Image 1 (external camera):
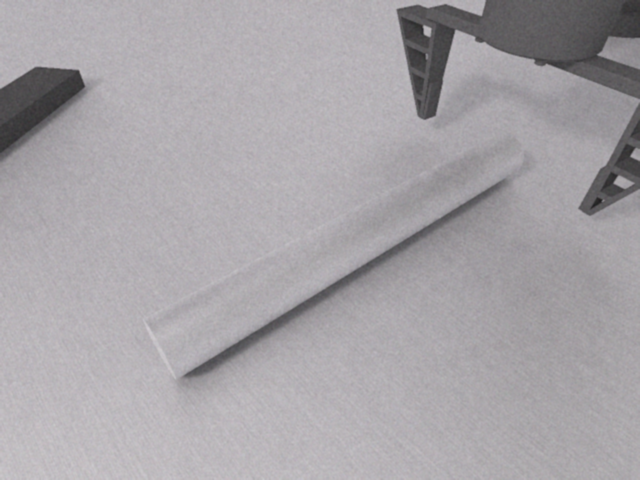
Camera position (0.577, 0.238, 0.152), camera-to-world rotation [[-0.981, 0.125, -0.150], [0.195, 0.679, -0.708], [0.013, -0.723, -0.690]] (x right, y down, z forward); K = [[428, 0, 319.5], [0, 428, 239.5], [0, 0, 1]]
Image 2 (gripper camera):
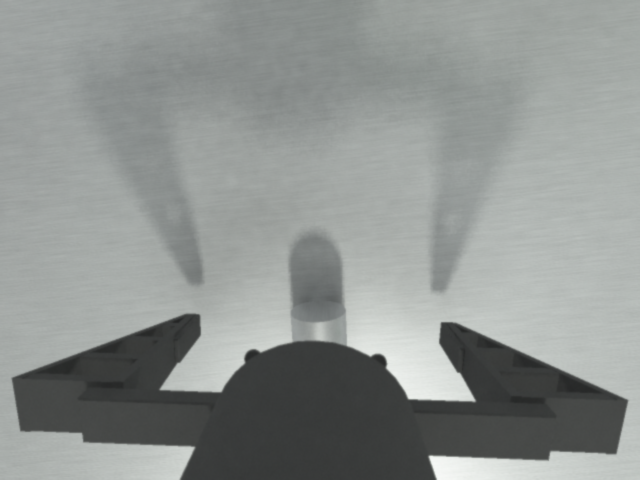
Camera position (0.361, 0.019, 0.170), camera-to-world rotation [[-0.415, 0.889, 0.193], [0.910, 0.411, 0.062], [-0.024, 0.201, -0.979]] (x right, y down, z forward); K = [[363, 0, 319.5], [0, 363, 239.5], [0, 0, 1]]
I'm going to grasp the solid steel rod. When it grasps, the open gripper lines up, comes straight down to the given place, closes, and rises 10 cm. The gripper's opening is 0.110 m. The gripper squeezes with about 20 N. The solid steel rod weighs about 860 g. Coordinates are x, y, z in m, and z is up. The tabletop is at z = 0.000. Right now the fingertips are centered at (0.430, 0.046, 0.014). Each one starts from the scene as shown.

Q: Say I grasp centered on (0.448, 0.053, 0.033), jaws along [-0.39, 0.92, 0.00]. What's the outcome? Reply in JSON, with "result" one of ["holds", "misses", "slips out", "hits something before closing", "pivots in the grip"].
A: {"result": "misses"}

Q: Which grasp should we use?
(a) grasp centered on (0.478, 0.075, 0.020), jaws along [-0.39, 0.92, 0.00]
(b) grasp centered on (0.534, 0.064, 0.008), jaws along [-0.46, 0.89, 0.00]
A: (b)

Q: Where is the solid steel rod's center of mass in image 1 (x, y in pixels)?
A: (372, 228)

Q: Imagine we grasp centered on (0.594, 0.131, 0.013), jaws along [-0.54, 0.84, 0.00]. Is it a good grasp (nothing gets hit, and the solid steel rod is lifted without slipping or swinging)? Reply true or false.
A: false

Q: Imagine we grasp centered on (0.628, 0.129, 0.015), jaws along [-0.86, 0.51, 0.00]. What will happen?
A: A finger catches its edge, and pushes it aside.

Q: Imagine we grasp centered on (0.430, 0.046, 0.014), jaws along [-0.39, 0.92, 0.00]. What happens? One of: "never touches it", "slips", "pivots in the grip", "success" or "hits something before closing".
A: pivots in the grip

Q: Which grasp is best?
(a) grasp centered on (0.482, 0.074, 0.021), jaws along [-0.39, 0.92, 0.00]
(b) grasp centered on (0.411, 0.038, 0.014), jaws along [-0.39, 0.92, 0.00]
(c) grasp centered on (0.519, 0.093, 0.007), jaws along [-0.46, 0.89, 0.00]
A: (c)
